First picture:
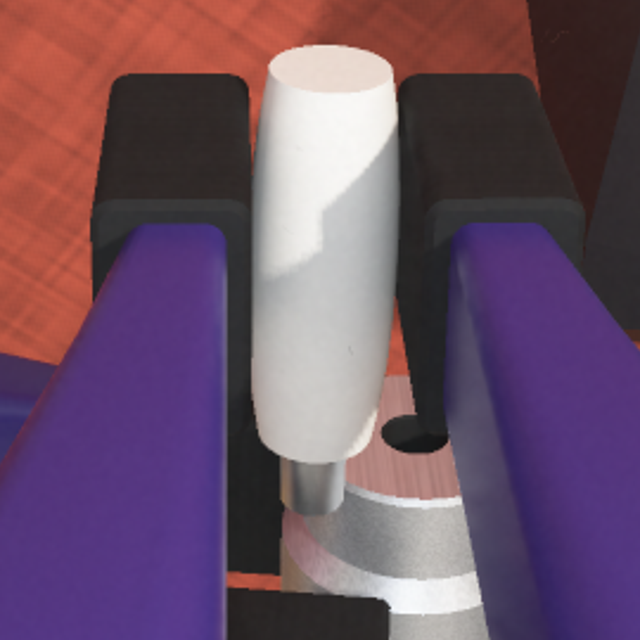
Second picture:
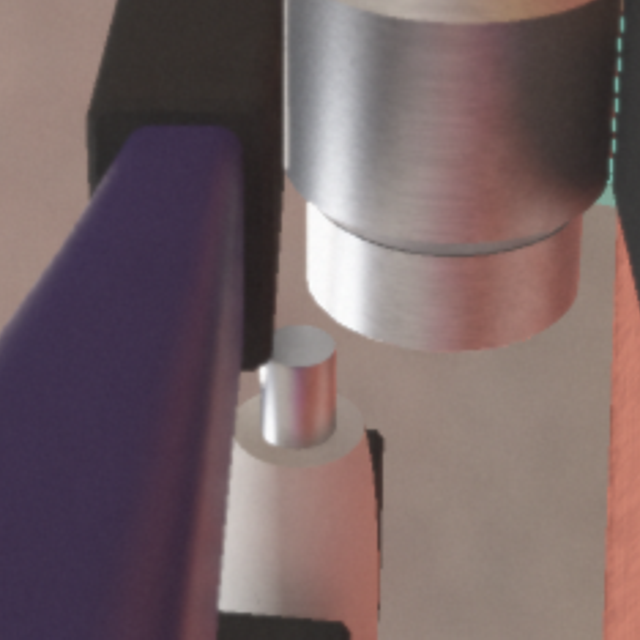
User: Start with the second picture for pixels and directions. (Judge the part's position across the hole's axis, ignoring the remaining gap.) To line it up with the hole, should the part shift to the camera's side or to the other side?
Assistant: the other side
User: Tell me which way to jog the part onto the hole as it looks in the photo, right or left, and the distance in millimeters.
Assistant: Right, 8.7 millimeters
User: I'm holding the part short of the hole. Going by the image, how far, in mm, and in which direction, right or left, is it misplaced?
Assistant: 8.7 mm, left
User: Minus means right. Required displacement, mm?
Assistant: -8.7 mm
